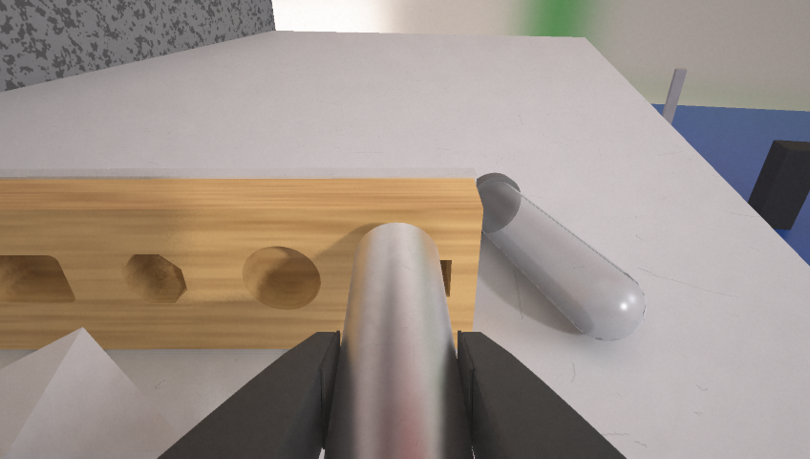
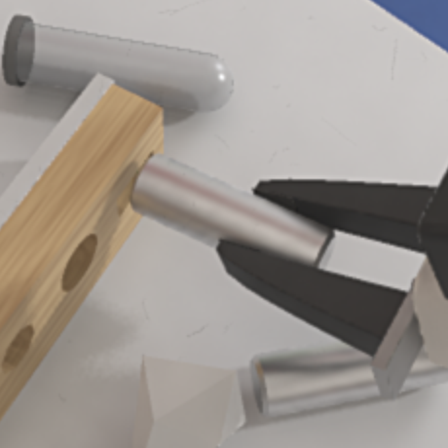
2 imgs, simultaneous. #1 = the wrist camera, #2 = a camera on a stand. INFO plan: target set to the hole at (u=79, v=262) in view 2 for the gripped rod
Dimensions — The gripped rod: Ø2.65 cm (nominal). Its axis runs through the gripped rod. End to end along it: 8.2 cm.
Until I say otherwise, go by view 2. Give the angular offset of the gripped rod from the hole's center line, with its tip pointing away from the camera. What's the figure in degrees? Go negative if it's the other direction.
1
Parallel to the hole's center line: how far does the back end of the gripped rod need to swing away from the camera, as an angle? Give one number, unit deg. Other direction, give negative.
1
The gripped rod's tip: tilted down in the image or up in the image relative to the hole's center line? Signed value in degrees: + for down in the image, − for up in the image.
2
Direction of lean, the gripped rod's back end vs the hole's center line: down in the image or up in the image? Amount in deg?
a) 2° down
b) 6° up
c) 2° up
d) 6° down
c
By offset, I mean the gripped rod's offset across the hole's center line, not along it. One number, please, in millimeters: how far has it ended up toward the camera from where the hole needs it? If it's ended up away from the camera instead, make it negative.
-4.6 mm
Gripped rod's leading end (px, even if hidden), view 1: (396, 257)
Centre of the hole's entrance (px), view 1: (281, 279)
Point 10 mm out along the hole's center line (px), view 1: (274, 297)
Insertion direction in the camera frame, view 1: [0.00, -0.50, 0.87]
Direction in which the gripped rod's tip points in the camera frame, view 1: [-0.03, -0.47, 0.88]
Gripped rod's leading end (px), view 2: (143, 180)
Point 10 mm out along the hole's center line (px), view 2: (100, 273)
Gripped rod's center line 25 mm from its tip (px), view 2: (197, 204)
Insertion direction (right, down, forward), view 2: [-0.88, -0.45, 0.17]
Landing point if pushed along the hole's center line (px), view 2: (129, 173)
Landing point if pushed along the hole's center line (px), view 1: (397, 245)
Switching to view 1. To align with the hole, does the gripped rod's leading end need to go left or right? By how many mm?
34.9 mm left
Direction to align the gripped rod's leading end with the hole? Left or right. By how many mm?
34.9 mm left
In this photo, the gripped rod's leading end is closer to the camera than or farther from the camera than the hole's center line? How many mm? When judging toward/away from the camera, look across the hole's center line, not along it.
23.8 mm closer
